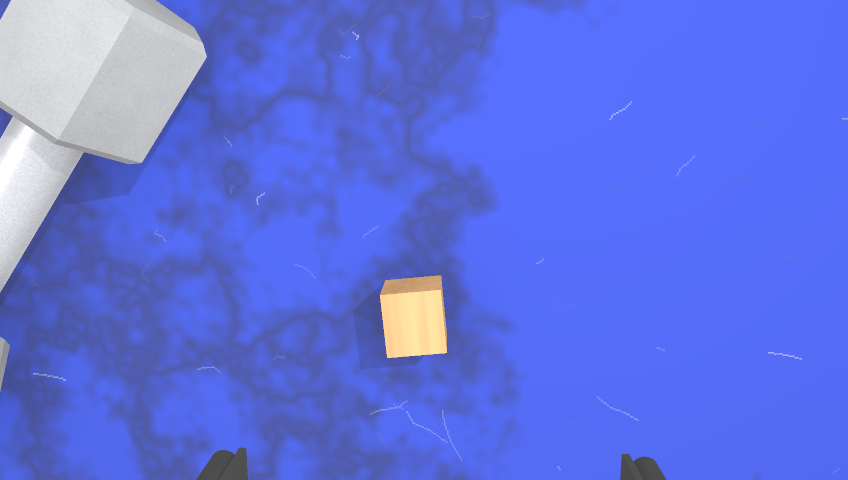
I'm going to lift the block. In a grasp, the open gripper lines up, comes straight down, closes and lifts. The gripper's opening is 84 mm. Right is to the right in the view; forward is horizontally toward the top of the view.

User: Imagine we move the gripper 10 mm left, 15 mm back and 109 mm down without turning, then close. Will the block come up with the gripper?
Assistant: No.

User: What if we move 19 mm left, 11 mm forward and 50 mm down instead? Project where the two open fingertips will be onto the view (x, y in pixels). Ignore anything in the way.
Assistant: [230, 345] and [512, 348]

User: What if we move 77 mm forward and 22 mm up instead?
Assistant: [190, 128] and [677, 128]

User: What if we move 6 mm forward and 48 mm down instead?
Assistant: [294, 365] and [578, 368]

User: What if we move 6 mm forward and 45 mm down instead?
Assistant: [291, 369] and [581, 372]
